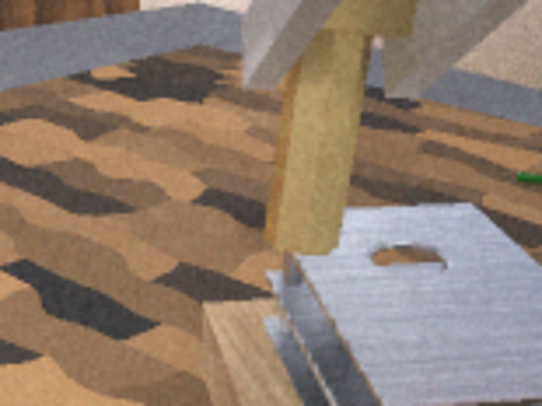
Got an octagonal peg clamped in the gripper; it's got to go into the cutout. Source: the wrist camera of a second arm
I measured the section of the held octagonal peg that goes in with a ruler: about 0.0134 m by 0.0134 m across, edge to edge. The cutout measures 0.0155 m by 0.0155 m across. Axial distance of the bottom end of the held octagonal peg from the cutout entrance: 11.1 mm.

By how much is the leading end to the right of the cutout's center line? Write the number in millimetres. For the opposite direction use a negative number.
-21.7

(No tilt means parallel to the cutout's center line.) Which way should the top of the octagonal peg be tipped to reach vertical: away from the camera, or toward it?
toward

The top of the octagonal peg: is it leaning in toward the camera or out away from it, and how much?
Out away from the camera, 4 degrees

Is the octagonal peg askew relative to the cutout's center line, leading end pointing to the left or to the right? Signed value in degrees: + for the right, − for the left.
-4

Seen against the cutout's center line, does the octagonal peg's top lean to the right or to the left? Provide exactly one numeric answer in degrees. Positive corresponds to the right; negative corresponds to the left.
4

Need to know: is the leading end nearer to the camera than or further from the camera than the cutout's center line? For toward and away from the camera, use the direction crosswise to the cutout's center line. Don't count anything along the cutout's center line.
nearer

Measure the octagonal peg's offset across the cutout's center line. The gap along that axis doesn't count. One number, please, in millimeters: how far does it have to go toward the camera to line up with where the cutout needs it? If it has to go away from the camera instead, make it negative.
-22.3 mm
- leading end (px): [300, 242]
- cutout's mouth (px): [408, 257]
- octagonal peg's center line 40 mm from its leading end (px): [332, 35]
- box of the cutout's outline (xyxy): [370, 241, 447, 274]
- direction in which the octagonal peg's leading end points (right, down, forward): [-0.11, 0.94, 0.33]
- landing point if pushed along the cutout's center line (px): [297, 294]
